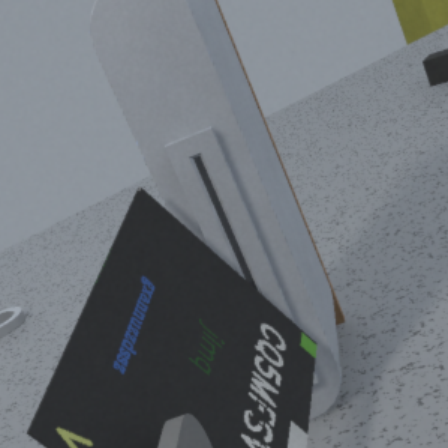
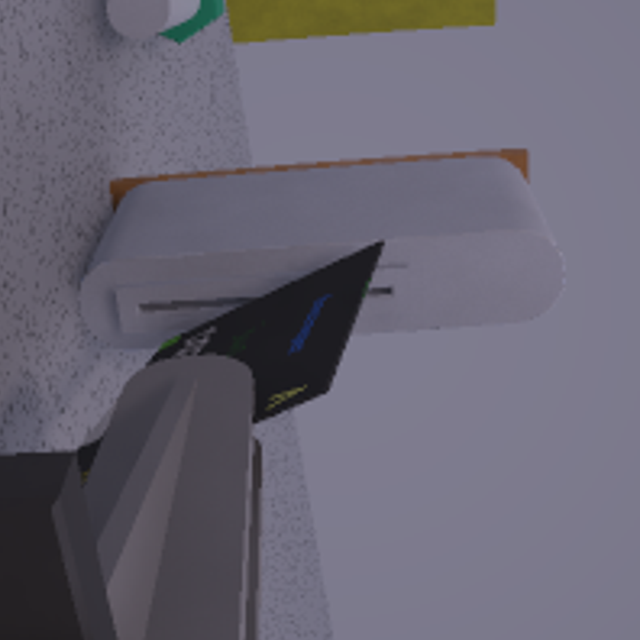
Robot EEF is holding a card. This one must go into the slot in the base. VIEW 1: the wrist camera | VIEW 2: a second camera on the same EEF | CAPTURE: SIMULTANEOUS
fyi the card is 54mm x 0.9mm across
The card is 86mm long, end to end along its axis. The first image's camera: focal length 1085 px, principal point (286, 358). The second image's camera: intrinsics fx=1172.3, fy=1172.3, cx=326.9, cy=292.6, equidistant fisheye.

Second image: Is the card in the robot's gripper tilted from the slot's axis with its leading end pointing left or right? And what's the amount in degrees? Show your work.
Leading end at (271, 293)
30 mm back along its center line: (242, 338)
If it were straight, that would be at (264, 357)
The difference has a component of 24.1 px left
At about 5.26 px/mm, that's 24.1 / 5.26 = 4.6 mm
Its back end leans asin(4.6 / 30) = 9° that way, so its leading end points right
=> right, 9 degrees
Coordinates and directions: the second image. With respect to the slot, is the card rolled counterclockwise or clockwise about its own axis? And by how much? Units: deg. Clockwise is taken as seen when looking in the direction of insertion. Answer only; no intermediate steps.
counterclockwise, 23 degrees
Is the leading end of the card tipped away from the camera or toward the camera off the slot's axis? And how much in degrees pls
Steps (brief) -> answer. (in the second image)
Leading end at (271, 293)
30 mm back along its center line: (242, 338)
If it were straight, that would be at (264, 357)
The difference has a component of 15.1 px toward the camera
At about 4.69 px/mm, that's 15.1 / 4.69 = 3.2 mm
Its back end leans asin(3.2 / 30) = 6° that way, so its leading end points away from the camera
=> away, 6 degrees
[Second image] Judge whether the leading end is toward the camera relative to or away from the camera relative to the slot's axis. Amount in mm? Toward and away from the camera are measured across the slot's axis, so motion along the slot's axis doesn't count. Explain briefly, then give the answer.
The second image: leading end at (271, 293), slot at (263, 301)
The first image: leading end at (230, 268), slot at (245, 270)
Let g be the gap along the axis, d the offset away from the second image's camera, and s the offset to the right in the second image
s ≈ 1.6 mm
In the second image it looks -1.8 mm out along the axis: 0.41 g + 0.91 d - 0.01 s = -1.8
In the first image it looks 0.0 mm out along the axis: 0.33 g - 0.27 d - 0.9 s = 0.0
Solving: g = 2.0 mm, d = -2.9 mm
=> toward, 2.9 mm
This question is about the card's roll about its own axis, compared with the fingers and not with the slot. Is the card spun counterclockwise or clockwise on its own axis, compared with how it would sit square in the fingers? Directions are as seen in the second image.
counterclockwise
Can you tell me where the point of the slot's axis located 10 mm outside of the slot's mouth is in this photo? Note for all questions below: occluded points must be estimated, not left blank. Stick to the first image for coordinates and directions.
(243, 285)
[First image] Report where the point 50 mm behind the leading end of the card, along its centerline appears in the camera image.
(197, 400)
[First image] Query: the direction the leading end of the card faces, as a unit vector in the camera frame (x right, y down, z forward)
[0.08, -0.55, 0.83]
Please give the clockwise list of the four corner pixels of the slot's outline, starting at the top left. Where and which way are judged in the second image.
(141, 306), (386, 288), (386, 295), (142, 313)
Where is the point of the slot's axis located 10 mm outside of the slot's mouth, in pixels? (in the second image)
(260, 320)
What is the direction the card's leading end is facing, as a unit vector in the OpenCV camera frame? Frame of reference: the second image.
[0.14, -0.28, 0.95]
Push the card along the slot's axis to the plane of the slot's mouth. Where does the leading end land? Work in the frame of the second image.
(272, 289)
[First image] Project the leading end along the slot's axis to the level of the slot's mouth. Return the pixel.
(231, 265)
